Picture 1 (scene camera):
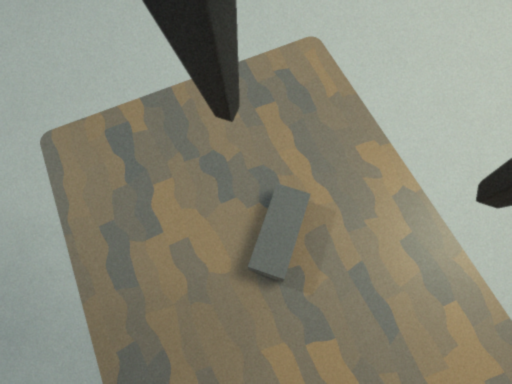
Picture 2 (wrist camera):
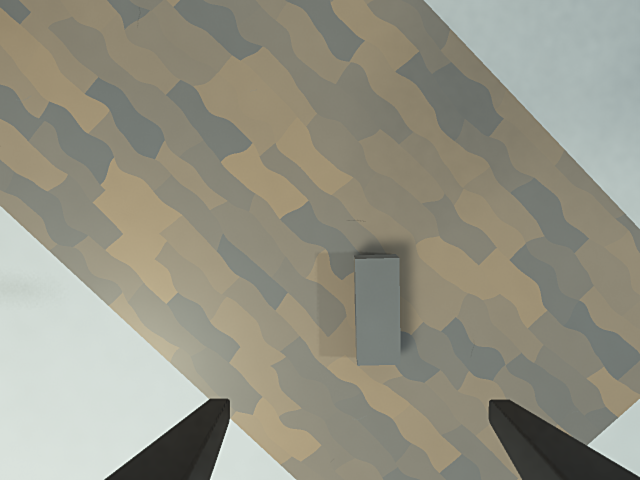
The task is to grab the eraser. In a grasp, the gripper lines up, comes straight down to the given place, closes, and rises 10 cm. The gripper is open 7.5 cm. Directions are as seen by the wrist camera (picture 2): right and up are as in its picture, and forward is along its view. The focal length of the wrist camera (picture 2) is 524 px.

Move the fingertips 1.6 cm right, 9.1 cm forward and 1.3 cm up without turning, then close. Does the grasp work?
No.

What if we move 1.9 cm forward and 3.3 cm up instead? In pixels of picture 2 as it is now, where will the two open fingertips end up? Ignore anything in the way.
(240, 287) and (469, 288)

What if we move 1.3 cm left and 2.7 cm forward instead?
(205, 383) and (424, 383)

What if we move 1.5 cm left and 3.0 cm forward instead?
(202, 379) and (417, 380)

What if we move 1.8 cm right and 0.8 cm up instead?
(290, 380) and (549, 381)
